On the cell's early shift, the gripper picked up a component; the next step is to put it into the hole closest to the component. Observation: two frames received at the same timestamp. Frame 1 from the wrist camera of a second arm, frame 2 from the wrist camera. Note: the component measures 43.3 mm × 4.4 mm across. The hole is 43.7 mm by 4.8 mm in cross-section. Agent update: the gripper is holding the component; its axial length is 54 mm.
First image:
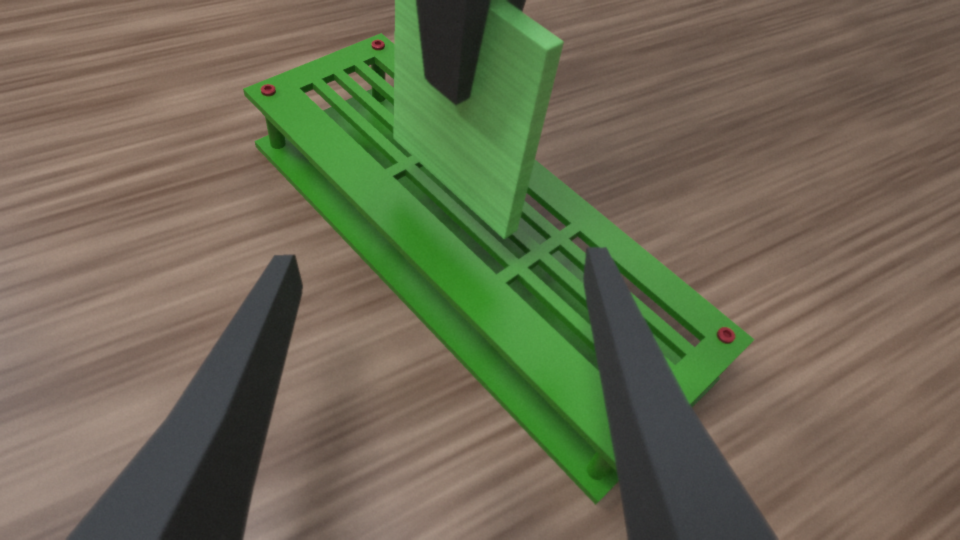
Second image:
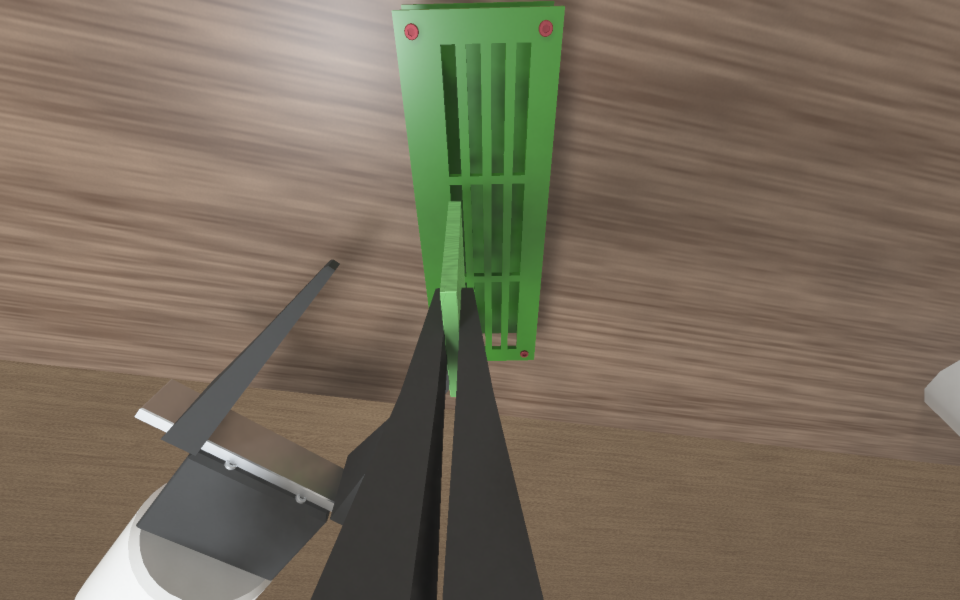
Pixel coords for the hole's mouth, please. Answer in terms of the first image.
[448, 219]
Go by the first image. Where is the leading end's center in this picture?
[452, 183]
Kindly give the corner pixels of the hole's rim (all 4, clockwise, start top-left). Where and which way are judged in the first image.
[392, 176], [405, 169], [509, 265], [496, 274]
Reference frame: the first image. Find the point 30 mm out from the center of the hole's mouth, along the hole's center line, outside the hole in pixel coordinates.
[457, 136]
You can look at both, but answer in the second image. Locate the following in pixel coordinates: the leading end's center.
[457, 252]
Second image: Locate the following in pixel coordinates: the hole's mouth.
[458, 234]
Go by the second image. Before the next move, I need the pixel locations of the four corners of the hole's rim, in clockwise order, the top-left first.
[449, 185], [462, 184], [466, 276], [455, 277]
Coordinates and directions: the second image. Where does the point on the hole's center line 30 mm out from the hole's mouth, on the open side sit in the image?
[456, 276]
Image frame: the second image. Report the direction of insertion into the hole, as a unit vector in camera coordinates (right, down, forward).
[-0.01, -0.62, 0.78]
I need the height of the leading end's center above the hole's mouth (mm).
14.0 mm
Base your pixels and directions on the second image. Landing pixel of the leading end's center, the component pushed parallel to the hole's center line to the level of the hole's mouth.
[458, 234]
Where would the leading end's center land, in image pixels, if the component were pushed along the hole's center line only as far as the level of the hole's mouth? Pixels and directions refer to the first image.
[448, 218]
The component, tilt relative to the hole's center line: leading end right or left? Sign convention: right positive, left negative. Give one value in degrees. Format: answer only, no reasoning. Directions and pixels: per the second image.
0
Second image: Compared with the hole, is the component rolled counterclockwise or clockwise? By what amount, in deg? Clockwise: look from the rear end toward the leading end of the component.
0°
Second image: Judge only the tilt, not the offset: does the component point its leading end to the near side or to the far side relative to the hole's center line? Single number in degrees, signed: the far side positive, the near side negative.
0
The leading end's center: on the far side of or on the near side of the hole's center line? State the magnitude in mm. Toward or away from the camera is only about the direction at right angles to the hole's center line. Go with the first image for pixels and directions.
Far side, 0.1 mm
